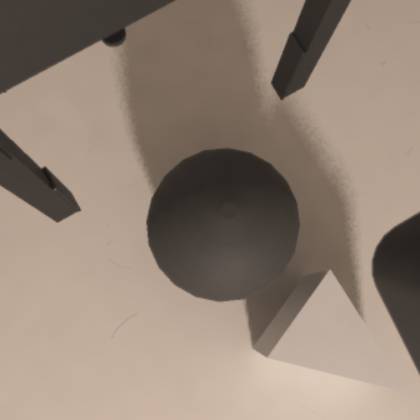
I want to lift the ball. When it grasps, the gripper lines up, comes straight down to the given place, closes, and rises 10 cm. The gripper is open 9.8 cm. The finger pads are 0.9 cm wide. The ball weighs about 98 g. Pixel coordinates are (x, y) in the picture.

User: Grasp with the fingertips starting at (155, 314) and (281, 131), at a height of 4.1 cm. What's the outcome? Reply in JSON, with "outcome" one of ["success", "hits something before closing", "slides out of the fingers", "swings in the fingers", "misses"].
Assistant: {"outcome": "success"}
